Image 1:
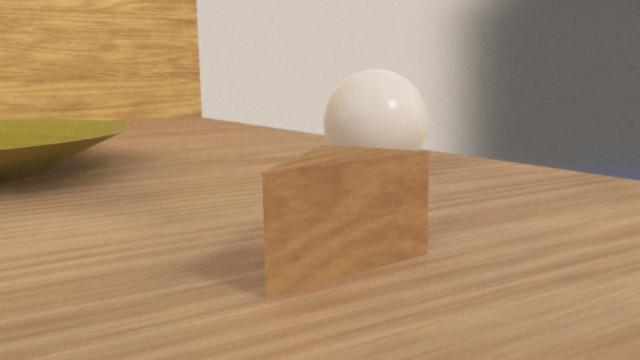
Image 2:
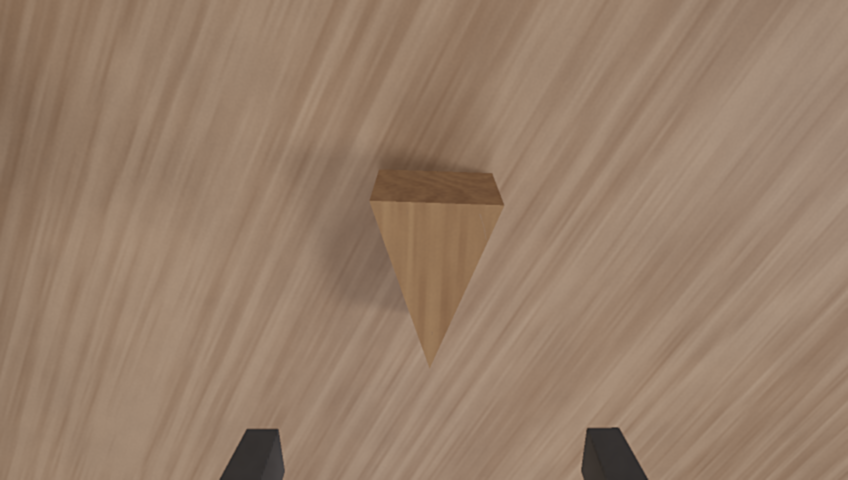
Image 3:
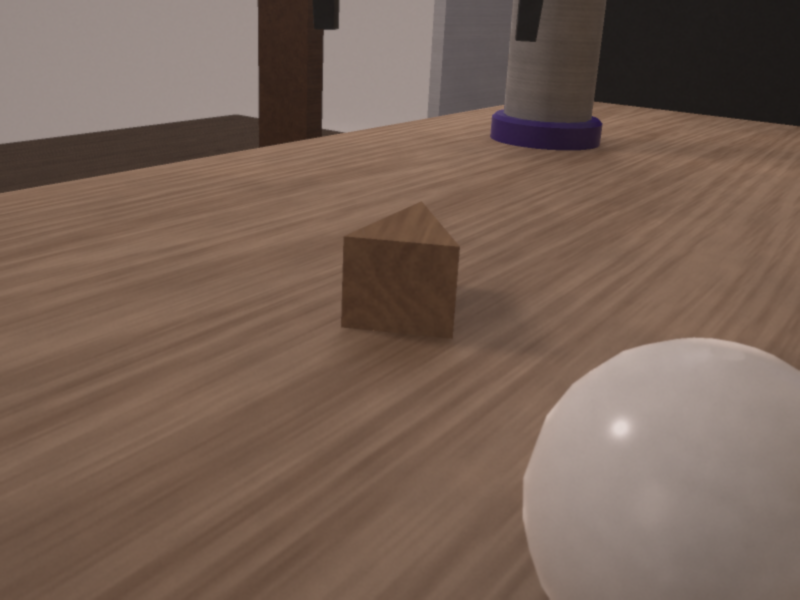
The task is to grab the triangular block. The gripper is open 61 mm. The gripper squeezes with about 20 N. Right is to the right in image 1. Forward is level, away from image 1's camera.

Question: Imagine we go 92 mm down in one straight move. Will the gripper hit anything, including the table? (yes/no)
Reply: no
